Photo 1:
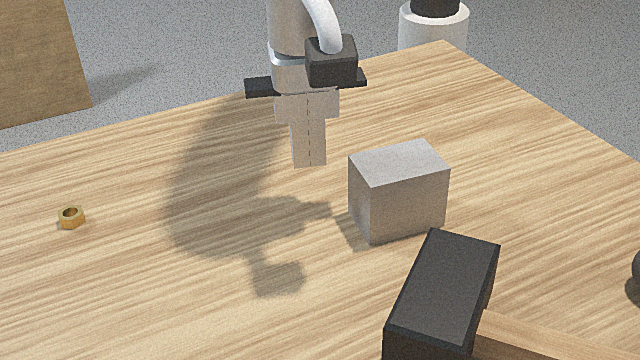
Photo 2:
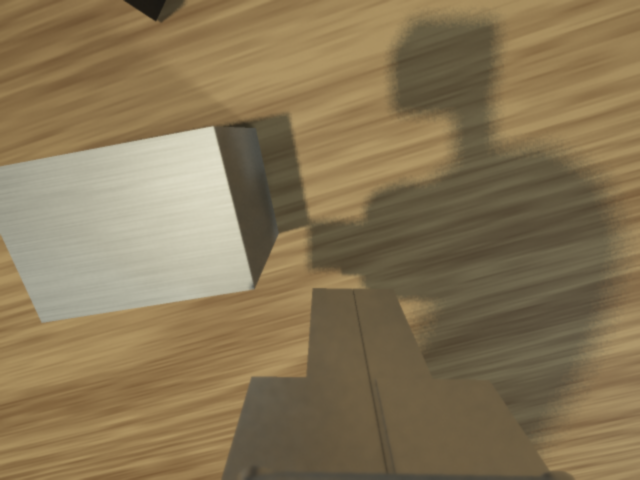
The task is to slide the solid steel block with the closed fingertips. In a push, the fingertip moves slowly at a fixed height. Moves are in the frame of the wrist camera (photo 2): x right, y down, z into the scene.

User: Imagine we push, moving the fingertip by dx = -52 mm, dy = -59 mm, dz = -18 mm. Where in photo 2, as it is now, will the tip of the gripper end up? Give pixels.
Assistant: [170, 113]

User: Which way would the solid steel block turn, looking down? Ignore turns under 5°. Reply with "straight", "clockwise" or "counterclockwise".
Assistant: counterclockwise

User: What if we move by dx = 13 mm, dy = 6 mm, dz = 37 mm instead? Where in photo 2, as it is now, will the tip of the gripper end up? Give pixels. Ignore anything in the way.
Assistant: [374, 310]

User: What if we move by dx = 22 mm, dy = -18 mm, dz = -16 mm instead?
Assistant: [435, 261]
